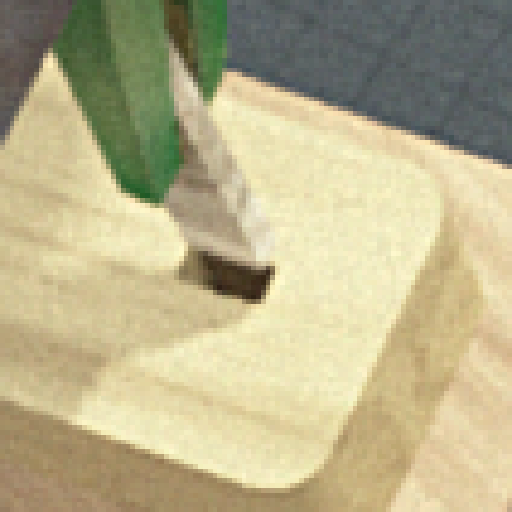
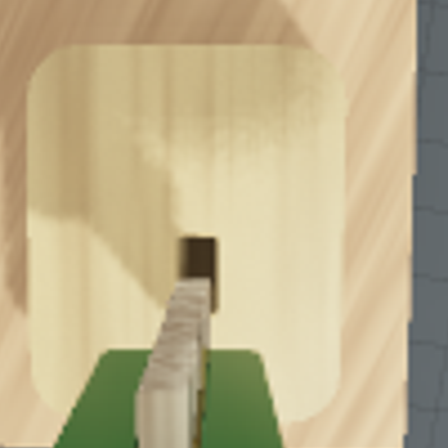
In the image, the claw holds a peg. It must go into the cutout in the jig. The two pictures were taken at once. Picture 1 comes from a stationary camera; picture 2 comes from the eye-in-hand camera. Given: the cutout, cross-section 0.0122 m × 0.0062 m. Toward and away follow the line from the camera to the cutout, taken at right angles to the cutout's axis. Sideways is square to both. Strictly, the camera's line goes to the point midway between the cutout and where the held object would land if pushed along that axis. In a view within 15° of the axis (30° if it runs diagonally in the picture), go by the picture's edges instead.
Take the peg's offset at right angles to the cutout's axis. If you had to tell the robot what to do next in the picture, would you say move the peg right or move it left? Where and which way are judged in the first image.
I'd say move it left.

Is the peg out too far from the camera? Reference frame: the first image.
No

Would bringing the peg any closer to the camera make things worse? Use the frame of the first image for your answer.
Yes

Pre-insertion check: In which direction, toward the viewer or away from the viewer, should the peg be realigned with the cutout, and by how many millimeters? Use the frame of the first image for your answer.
Away from the viewer, 3.1 mm
